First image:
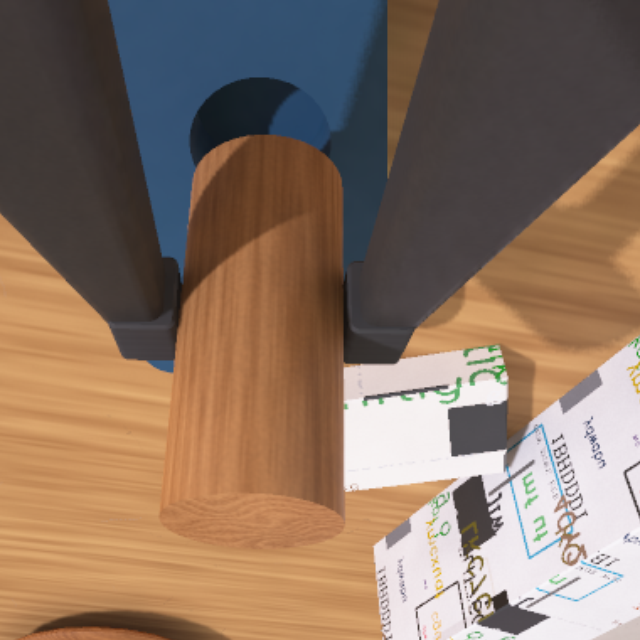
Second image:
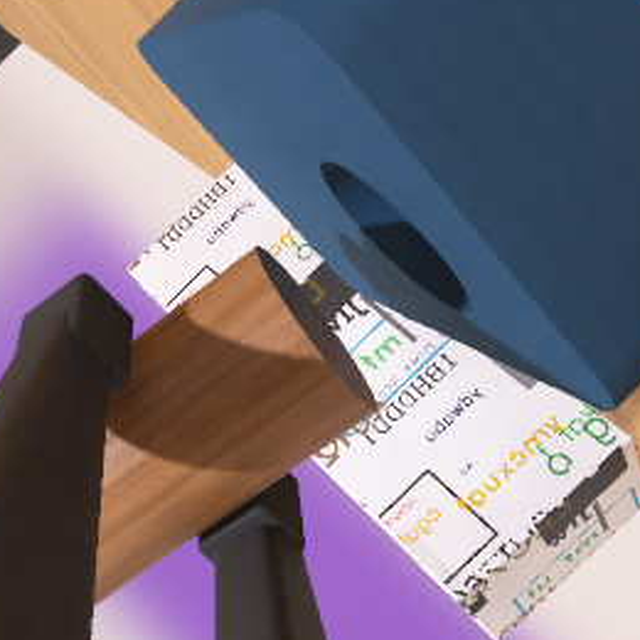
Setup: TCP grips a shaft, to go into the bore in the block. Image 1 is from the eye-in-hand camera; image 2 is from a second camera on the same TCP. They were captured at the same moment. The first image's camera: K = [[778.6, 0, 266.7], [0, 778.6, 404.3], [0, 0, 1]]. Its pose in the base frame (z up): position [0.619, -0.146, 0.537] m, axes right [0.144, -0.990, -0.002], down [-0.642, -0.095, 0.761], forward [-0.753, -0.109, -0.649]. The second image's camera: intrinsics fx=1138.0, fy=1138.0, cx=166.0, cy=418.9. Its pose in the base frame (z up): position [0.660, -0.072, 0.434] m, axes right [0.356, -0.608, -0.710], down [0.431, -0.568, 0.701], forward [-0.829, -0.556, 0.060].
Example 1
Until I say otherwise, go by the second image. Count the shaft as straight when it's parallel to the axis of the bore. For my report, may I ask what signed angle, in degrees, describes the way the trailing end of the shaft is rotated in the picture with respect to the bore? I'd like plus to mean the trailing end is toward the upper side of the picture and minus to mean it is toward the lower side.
+8°
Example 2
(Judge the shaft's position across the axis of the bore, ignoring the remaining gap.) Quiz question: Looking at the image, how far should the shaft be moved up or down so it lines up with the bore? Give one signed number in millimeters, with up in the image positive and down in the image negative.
+1 mm
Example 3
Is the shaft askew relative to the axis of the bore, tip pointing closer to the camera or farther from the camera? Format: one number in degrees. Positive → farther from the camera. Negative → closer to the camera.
-12
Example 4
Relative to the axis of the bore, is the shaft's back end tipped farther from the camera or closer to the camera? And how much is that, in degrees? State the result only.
Farther, 12°
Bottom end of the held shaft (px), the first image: (267, 190)
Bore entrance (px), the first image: (260, 145)
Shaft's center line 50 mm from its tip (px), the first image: (255, 458)
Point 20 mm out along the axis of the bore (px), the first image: (259, 210)
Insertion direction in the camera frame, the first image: [0.00, -0.76, 0.65]
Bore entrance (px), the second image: (394, 237)
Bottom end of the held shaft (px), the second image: (317, 327)
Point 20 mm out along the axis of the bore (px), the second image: (280, 349)
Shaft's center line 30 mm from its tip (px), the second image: (136, 459)
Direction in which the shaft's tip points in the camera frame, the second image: [0.78, -0.57, -0.27]
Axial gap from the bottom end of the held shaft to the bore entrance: 15 mm
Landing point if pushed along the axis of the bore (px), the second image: (401, 245)
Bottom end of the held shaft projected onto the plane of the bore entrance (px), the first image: (267, 144)
